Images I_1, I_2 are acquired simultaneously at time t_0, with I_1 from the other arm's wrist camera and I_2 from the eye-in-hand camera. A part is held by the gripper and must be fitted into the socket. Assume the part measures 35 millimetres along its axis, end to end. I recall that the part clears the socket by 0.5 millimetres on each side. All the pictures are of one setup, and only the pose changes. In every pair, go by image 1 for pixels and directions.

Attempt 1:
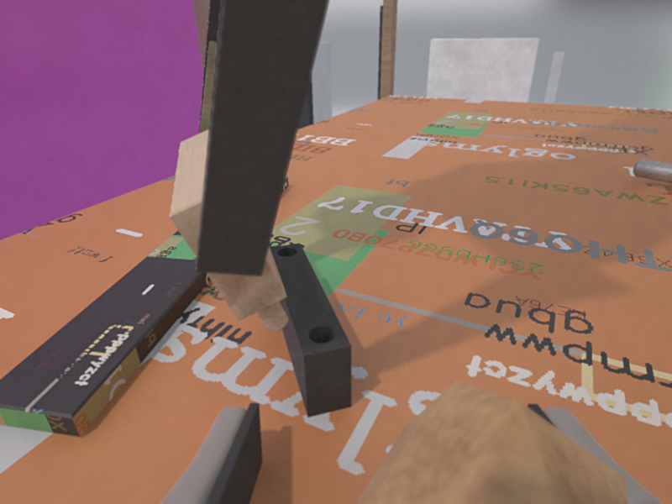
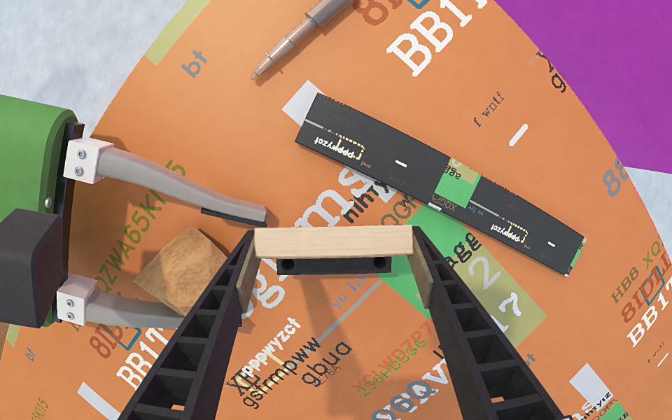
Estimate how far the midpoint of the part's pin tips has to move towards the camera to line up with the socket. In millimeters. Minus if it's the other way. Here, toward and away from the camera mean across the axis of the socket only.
-1.1

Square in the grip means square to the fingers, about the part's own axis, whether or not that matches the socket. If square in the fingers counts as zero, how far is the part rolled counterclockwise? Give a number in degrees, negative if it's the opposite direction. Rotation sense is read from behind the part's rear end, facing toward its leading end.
0

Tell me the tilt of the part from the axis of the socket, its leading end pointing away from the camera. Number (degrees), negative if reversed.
2

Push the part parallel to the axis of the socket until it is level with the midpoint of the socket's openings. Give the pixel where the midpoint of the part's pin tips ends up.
(266,292)

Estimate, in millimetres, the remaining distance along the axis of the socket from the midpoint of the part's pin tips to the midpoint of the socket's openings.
4.7 mm

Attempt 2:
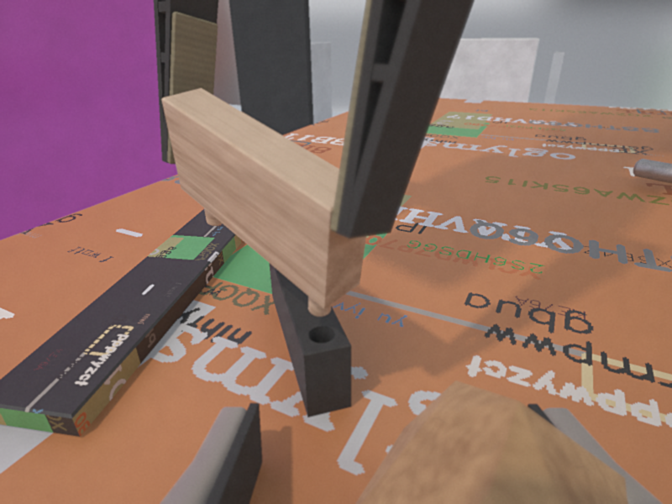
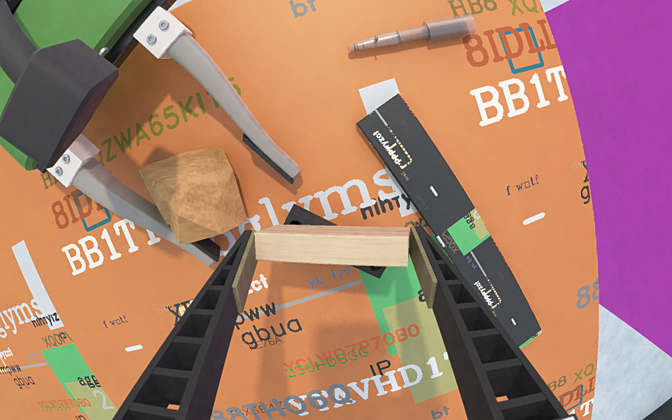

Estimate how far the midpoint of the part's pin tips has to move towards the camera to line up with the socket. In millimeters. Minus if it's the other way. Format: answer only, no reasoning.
-1.4

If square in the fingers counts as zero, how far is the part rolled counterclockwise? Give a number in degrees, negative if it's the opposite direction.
-1

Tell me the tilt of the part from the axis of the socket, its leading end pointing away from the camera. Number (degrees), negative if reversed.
15

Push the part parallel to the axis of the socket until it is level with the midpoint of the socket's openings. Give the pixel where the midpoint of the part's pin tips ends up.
(266,292)

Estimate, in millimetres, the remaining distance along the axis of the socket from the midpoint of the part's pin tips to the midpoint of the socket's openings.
10.0 mm
